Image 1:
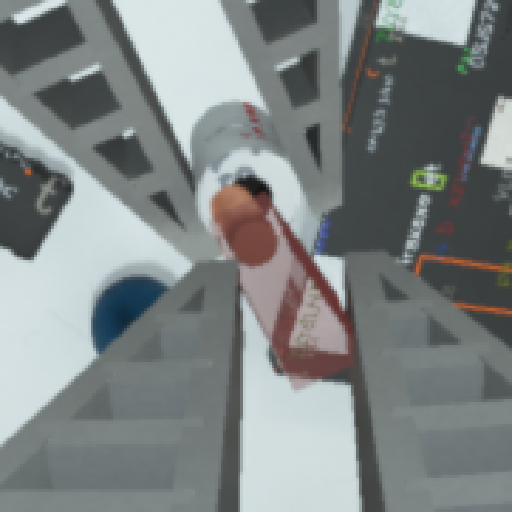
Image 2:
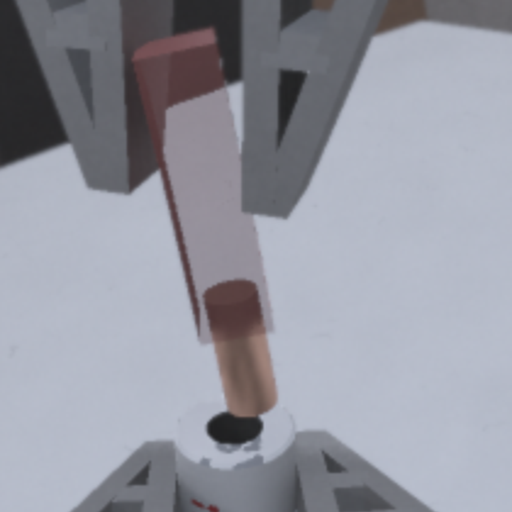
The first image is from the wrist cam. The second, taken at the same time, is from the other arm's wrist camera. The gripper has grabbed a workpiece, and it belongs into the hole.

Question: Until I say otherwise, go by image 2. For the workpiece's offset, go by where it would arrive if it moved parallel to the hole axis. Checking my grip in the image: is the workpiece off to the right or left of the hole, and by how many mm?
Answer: Right, 2 mm
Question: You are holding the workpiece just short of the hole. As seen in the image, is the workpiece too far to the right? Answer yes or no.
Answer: Yes
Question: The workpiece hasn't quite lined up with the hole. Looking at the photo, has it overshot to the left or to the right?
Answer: It has overshot to the right.
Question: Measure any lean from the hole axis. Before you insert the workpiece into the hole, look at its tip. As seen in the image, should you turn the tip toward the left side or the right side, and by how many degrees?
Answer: The left side, 7 degrees
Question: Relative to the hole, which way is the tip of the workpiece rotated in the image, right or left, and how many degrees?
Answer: Right, 7 degrees
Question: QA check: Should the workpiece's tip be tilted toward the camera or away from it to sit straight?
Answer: The tip should be tilted 4° away from the camera.
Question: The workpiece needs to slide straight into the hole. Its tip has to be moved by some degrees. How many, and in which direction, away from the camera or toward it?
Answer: 4 degrees, away from the camera.
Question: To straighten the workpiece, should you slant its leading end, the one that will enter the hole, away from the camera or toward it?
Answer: away
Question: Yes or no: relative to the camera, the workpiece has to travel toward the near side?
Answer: No
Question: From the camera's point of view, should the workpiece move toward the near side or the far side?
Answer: Toward the far side.
